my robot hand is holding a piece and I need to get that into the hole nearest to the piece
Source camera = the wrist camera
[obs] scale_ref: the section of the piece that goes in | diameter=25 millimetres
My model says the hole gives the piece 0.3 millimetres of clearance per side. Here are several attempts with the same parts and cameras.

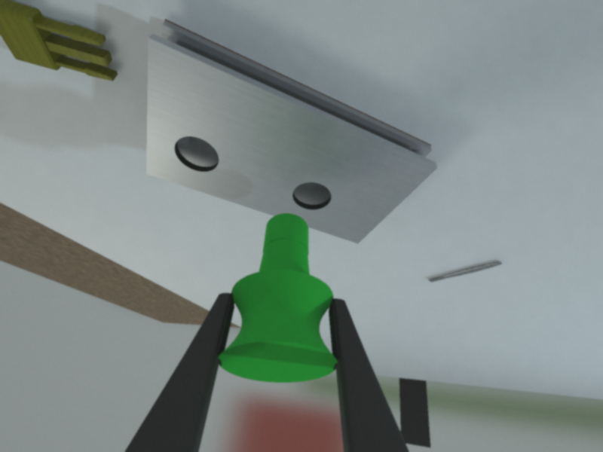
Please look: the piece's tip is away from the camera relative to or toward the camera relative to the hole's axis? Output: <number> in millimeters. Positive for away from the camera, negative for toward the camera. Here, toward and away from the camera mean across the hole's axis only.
-1.3
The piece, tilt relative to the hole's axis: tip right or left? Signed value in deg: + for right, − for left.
-3.2
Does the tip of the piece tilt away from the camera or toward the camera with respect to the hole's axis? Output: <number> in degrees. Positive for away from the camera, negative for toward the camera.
4.7
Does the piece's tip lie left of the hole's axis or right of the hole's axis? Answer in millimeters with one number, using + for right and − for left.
-13.1
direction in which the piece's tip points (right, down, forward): [0.01, -0.73, 0.68]

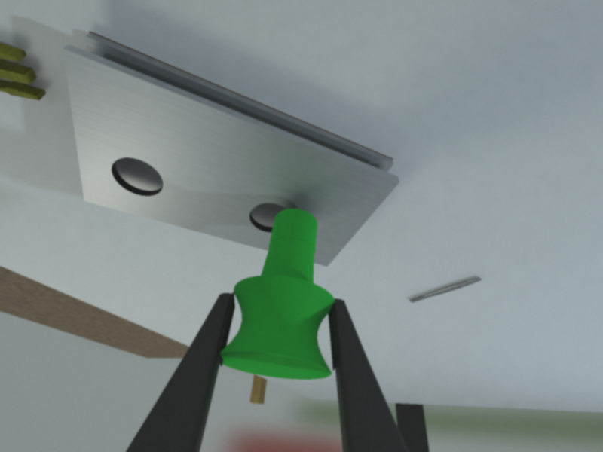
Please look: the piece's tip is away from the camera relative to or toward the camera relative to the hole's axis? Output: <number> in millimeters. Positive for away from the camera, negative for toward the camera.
-6.3
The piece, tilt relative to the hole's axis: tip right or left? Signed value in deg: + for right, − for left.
4.8
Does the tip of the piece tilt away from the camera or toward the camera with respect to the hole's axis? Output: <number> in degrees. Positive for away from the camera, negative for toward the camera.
-7.3
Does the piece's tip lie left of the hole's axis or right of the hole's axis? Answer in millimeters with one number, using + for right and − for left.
15.2
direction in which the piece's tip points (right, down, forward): [0.11, -0.80, 0.59]

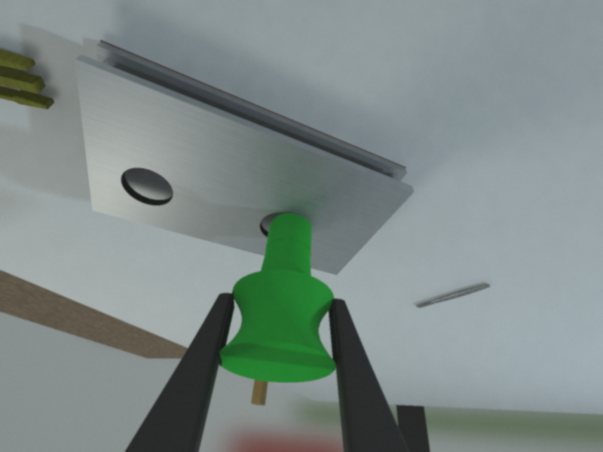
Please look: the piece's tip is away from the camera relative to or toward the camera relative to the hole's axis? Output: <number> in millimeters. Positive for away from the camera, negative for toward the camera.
-1.4
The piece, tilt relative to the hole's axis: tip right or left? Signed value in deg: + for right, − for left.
2.1
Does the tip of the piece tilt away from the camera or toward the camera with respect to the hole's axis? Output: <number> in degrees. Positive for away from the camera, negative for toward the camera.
-0.2
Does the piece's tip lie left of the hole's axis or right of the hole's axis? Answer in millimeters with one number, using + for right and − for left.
5.7
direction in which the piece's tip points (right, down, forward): [0.04, -0.73, 0.68]

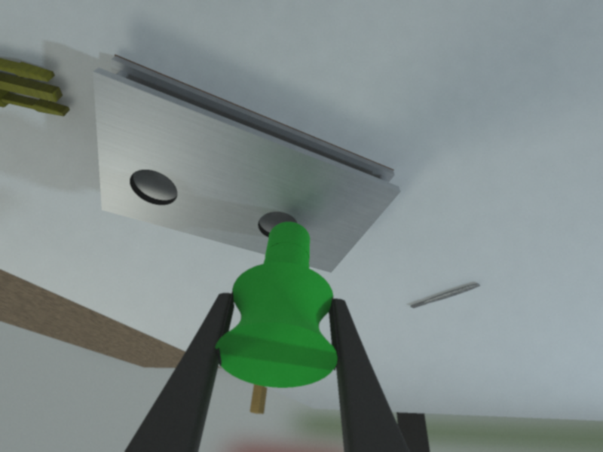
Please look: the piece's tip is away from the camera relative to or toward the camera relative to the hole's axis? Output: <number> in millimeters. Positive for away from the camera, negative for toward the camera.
-1.3
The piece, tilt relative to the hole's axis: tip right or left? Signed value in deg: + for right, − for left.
2.2
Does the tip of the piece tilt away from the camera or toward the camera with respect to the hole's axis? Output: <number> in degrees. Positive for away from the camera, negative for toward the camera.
8.2
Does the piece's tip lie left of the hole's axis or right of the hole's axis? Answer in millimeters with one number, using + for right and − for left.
7.7
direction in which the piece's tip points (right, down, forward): [0.03, -0.60, 0.80]
